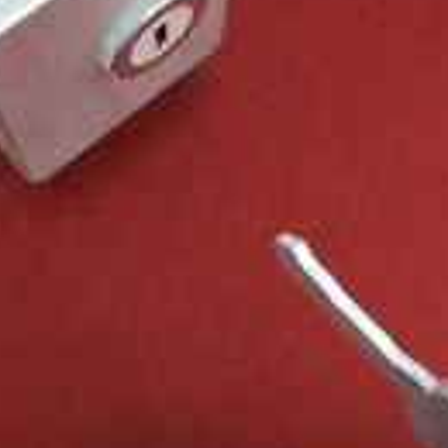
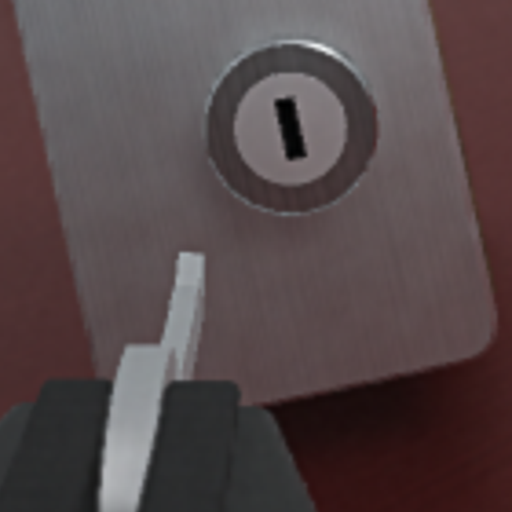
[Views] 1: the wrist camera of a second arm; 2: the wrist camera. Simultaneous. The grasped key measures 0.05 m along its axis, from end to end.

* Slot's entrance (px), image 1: [161, 35]
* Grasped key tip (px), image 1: [278, 238]
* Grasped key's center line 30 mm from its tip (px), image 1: [418, 385]
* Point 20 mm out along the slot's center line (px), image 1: [245, 125]
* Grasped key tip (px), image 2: [193, 272]
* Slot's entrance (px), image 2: [290, 128]
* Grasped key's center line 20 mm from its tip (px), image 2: [171, 369]
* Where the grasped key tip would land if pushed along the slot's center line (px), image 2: [223, 148]
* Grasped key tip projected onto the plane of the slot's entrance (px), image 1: [122, 67]
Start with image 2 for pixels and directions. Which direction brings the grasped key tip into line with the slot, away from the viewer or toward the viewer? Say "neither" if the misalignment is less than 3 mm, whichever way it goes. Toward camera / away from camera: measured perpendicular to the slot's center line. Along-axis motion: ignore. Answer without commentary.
Toward
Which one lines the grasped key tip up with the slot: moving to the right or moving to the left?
Right
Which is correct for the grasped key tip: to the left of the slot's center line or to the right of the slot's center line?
Left
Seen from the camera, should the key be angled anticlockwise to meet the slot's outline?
Yes
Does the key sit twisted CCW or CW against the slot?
It sits twisted 13.1° CW.
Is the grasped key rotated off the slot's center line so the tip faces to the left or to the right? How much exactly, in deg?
Left, 0.5°
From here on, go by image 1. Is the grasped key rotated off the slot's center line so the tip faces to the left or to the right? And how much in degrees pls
Left, 0.5°
